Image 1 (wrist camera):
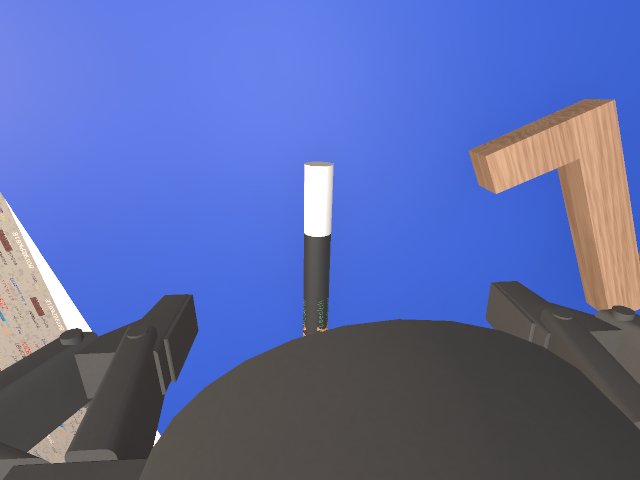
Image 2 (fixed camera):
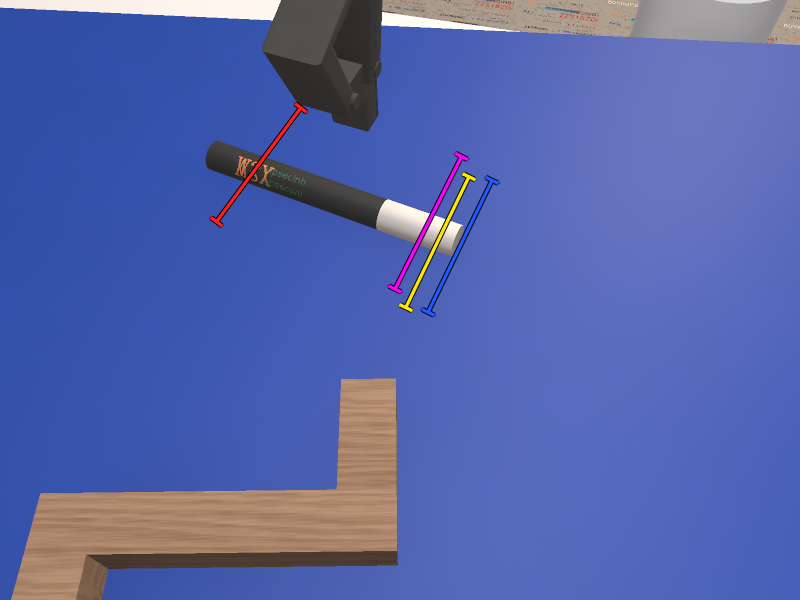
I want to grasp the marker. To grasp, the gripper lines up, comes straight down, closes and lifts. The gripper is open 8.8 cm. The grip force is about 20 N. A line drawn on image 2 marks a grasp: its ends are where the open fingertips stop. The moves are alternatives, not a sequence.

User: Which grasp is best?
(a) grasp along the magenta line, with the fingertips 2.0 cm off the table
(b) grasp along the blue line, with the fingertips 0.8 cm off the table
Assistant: (b)

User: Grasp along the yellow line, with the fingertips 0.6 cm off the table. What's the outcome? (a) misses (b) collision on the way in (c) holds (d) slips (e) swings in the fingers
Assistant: c
